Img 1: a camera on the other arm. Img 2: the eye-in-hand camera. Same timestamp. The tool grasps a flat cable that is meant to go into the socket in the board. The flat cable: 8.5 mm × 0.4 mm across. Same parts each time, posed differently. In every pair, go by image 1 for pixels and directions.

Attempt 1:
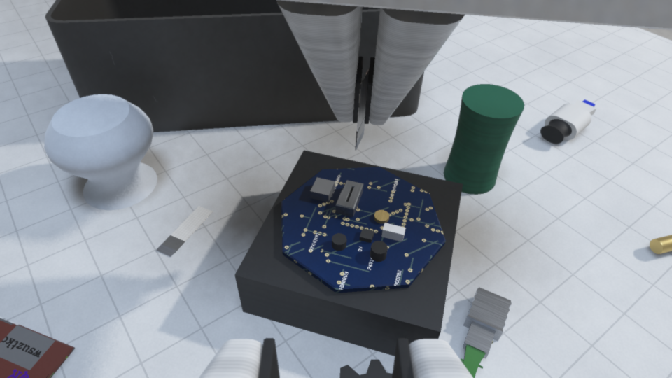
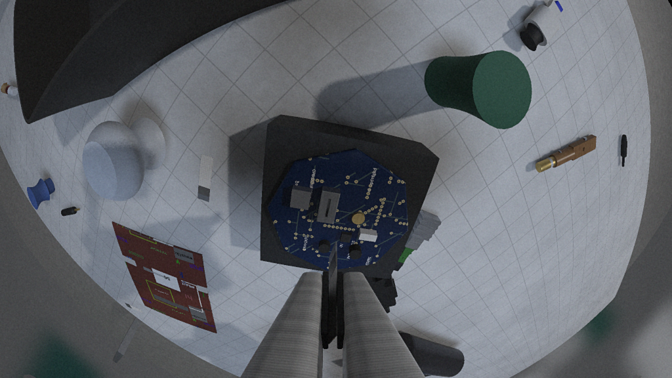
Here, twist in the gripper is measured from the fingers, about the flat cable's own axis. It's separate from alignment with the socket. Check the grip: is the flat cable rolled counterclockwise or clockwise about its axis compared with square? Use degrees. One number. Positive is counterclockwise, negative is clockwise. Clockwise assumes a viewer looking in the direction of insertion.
-15
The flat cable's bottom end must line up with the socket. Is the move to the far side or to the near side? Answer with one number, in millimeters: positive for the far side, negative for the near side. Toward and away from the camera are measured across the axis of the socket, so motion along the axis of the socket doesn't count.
-0.2
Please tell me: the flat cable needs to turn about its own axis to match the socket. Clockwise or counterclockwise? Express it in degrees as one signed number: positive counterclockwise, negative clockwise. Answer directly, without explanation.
+4
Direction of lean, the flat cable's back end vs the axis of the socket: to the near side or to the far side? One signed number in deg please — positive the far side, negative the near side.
-9
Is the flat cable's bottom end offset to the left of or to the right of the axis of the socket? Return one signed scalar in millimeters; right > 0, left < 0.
+2.3
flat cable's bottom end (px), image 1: [359, 142]
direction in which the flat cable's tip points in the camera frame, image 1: [-0.02, 0.59, 0.81]
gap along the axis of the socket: 27.3 mm

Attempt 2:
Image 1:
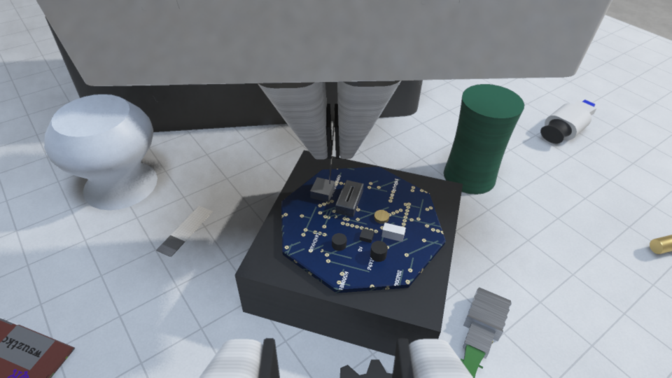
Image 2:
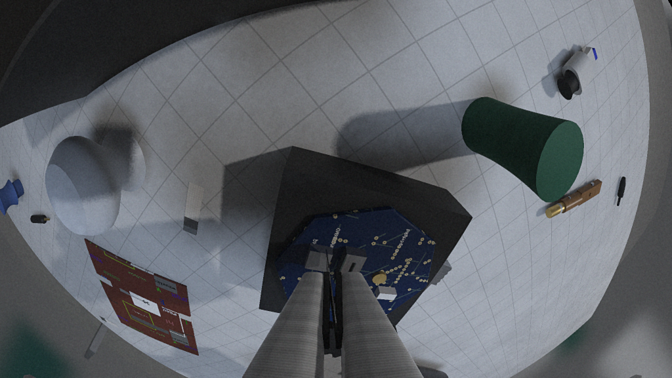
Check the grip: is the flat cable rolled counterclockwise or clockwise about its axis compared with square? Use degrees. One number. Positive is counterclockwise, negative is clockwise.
+1
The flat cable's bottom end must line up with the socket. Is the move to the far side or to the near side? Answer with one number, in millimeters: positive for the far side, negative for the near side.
-7.6
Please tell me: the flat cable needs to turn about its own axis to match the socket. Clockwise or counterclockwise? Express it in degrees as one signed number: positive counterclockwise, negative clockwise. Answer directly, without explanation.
-17
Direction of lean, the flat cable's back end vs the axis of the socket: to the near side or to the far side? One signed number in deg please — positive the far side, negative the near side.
+7
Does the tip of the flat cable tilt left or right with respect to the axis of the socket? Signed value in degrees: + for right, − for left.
-2
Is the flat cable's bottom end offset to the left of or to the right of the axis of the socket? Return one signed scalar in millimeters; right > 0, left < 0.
-8.8
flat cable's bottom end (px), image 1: [329, 178]
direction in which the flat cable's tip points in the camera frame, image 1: [-0.07, 0.79, 0.61]
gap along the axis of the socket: 1.2 mm

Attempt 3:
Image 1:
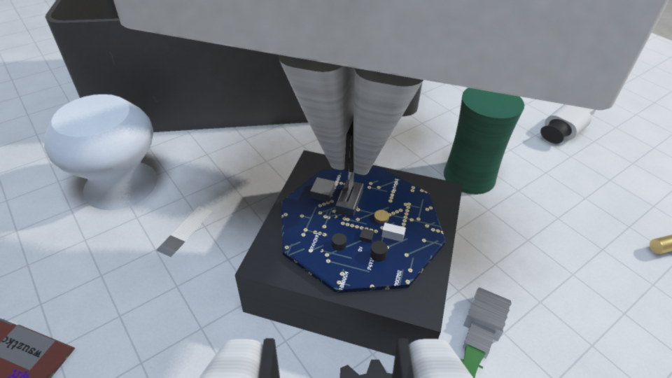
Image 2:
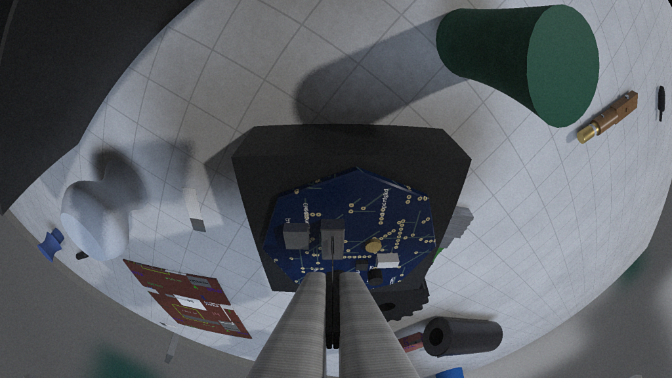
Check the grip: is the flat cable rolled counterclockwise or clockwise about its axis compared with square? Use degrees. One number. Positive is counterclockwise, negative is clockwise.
0
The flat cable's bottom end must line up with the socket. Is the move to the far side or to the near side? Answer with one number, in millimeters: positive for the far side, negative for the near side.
0.0
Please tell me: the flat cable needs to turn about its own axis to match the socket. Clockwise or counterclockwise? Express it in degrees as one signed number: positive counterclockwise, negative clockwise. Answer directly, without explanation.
0
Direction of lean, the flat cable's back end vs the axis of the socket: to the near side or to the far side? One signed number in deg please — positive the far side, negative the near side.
0
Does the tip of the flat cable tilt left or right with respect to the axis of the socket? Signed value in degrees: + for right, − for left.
0
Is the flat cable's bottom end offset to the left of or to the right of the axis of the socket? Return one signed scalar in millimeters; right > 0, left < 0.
0.0
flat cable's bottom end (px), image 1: [350, 190]
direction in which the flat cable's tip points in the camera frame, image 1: [-0.02, 0.71, 0.70]
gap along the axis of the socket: 1.6 mm

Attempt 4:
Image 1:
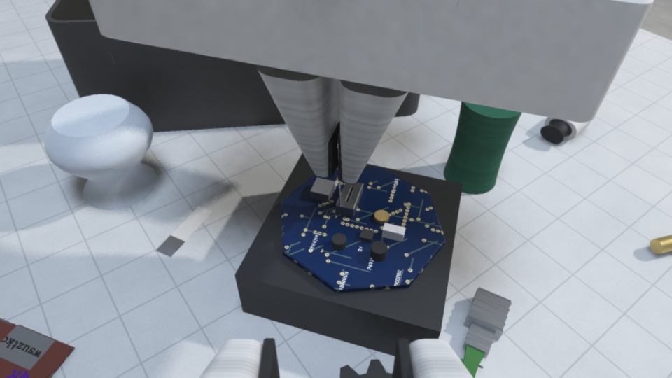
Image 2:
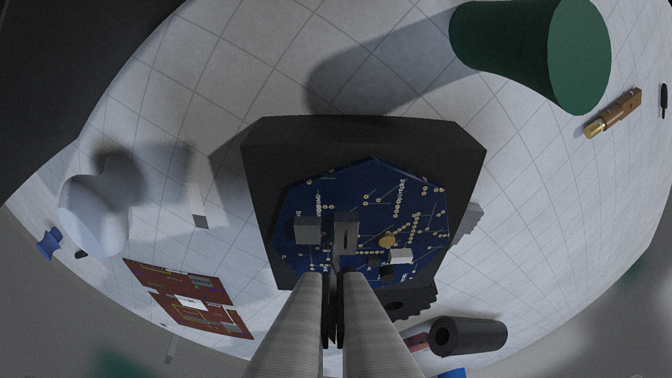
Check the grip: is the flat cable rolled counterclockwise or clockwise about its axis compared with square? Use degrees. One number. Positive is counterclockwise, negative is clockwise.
+15
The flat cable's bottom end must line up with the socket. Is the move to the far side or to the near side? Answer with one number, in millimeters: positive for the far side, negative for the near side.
+4.0
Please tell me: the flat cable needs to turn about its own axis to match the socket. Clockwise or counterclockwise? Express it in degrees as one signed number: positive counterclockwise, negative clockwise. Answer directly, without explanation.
-15
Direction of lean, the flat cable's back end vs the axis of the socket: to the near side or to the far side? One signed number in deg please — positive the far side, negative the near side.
+2
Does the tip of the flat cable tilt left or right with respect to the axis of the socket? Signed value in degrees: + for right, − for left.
+3
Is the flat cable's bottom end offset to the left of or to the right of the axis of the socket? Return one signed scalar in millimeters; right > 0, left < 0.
-4.0
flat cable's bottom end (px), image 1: [340, 199]
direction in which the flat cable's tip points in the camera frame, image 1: [0.02, 0.74, 0.67]
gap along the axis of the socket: 0.3 mm

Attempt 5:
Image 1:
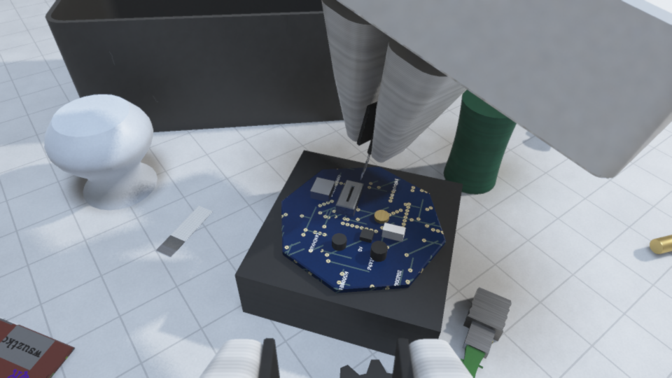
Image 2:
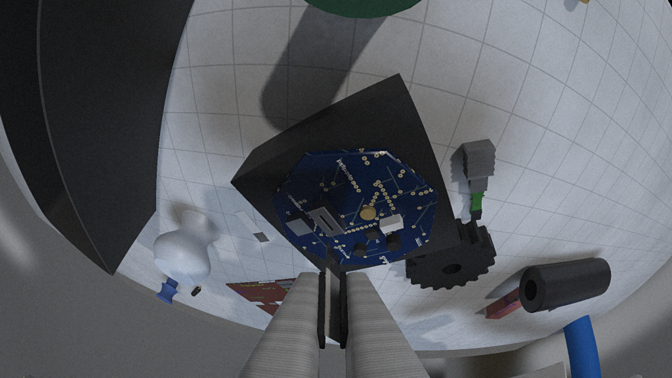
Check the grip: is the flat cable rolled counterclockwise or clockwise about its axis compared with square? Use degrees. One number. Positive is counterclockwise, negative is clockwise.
+29
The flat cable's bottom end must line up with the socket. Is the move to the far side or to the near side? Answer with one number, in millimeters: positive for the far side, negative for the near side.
+1.2
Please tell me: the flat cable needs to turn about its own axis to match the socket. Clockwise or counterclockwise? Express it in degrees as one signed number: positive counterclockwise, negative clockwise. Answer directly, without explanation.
+2
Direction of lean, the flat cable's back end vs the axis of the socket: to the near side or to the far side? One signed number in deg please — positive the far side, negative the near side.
-2
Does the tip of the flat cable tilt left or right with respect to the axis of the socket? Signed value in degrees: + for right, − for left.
-9
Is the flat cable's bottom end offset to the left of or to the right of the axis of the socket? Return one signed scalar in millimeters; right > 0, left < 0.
+4.8
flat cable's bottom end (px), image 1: [363, 172]
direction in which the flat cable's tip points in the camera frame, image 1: [-0.18, 0.67, 0.72]
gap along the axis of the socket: 13.3 mm

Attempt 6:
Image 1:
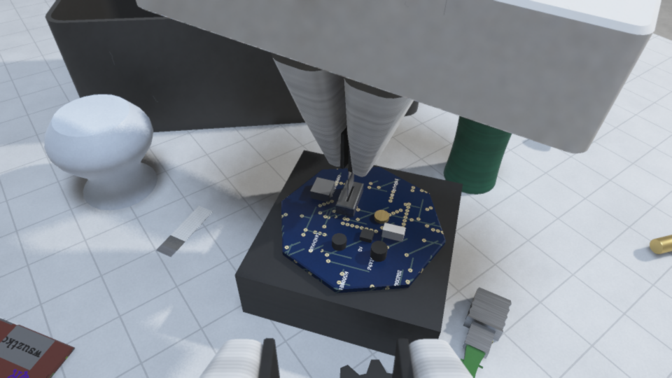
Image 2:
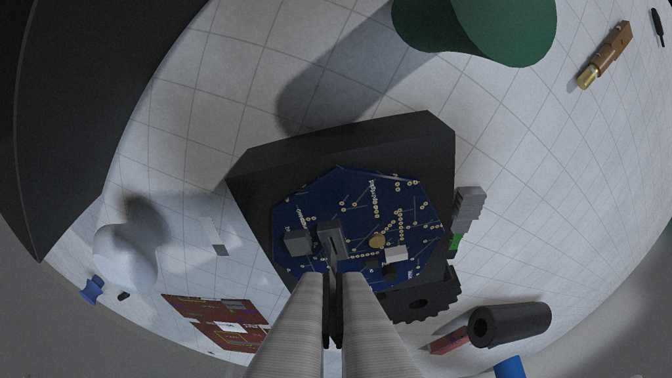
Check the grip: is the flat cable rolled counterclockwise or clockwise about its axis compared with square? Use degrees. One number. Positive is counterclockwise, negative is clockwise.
+13
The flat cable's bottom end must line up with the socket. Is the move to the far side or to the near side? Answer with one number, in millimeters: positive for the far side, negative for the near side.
0.0
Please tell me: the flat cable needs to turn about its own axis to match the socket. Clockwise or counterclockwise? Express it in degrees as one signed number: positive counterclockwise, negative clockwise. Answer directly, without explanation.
0
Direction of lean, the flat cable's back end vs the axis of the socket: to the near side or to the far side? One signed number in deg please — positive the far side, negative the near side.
0
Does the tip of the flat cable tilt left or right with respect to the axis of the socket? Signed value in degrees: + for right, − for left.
0
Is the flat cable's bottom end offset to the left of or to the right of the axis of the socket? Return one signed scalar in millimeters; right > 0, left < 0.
0.0
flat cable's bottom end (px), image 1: [350, 189]
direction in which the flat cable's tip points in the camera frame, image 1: [-0.02, 0.72, 0.70]
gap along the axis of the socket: 2.2 mm
